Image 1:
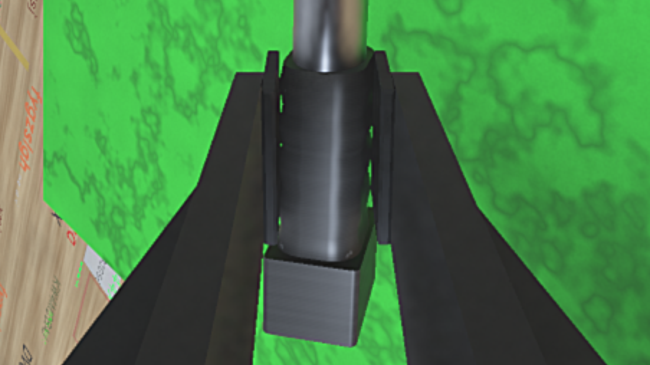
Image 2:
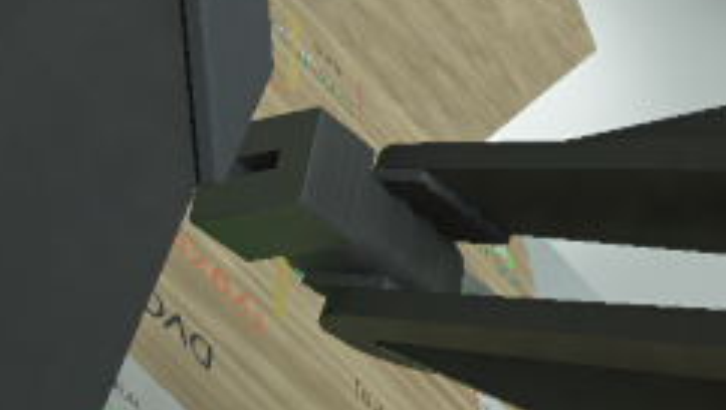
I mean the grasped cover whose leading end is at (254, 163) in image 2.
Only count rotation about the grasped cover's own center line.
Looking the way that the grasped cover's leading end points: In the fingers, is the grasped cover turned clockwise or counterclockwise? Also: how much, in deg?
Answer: clockwise, 13°

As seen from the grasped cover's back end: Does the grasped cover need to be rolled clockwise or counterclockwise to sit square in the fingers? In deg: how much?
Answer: counterclockwise, 13°

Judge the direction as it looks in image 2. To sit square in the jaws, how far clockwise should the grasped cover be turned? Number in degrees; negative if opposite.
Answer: 13
